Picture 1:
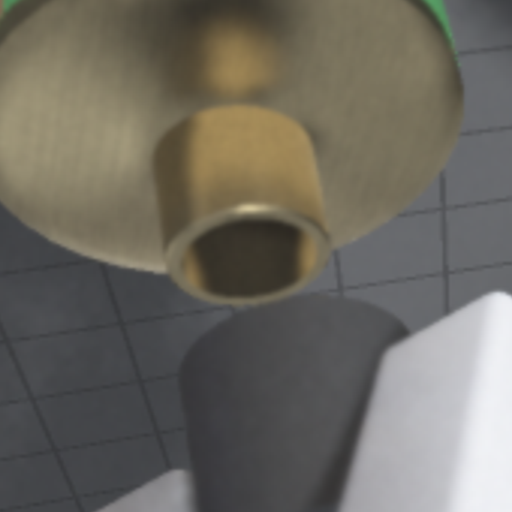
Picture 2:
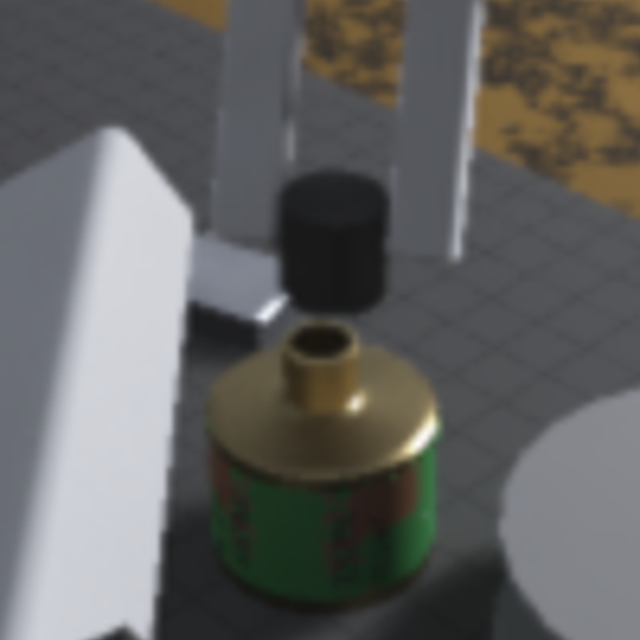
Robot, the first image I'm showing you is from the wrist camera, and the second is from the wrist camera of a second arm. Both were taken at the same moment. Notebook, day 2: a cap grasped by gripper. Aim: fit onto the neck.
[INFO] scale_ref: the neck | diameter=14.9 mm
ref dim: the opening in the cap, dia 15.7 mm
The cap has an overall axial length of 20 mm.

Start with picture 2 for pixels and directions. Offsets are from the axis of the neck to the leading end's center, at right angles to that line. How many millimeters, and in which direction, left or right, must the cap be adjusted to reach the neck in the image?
3 mm, left
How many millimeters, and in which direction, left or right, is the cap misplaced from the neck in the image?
3 mm, right
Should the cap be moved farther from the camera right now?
Yes
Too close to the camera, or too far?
Too close.
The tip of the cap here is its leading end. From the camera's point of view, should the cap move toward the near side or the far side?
Toward the far side.
